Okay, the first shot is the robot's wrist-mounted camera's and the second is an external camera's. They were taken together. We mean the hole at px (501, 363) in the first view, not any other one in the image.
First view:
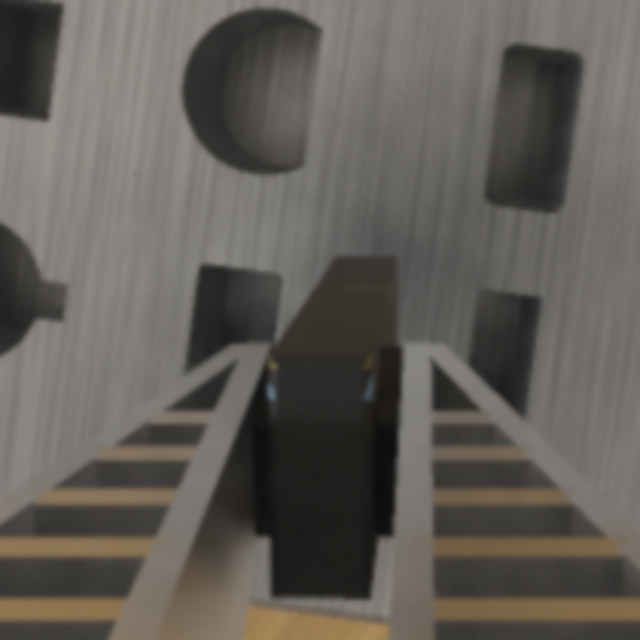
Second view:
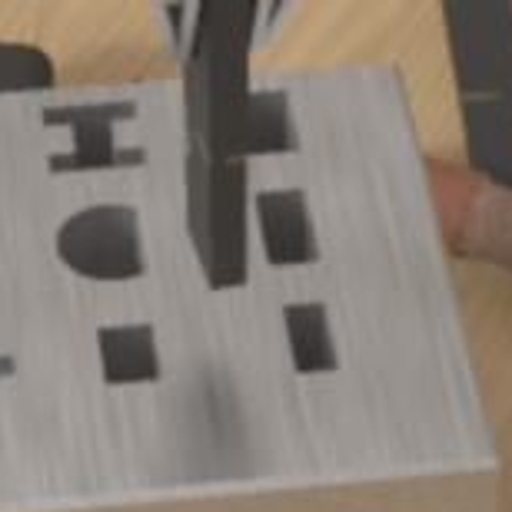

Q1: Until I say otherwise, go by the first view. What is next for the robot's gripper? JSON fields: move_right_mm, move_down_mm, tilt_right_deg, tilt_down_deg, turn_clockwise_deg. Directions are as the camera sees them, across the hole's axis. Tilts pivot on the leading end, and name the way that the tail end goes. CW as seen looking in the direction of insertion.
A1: {"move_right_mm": 18.2, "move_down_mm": 7.4, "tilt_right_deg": 0, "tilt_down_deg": 0, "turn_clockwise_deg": 8}

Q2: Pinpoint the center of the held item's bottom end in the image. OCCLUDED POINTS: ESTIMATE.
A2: (366, 330)

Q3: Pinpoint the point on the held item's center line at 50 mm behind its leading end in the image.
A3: (344, 400)

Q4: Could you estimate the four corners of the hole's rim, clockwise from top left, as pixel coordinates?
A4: (479, 288), (543, 297), (523, 438), (459, 429)

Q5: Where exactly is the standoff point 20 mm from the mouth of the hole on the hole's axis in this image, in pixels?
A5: (508, 386)

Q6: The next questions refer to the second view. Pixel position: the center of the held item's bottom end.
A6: (217, 258)

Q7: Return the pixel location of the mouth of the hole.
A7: (310, 337)

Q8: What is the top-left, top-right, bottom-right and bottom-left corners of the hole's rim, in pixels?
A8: (281, 305), (324, 301), (339, 370), (296, 374)

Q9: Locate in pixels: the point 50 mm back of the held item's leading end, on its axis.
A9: (215, 72)

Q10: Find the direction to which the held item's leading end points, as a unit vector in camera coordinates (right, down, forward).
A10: [-0.04, 0.58, 0.81]

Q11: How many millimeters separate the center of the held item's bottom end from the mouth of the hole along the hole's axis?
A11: 21 mm

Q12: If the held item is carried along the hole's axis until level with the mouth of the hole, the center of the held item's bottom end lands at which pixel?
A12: (217, 329)

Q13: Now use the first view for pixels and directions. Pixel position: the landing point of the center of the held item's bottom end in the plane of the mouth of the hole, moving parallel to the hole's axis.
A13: (372, 311)

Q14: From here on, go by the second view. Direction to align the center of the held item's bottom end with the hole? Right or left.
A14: Right

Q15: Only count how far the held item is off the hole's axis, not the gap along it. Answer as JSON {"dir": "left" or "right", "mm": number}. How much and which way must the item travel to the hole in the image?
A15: {"dir": "right", "mm": 20}

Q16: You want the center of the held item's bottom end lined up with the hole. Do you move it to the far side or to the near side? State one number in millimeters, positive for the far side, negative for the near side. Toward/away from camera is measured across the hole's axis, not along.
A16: -2

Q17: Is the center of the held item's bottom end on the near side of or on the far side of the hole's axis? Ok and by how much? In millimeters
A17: Far side, 2 mm
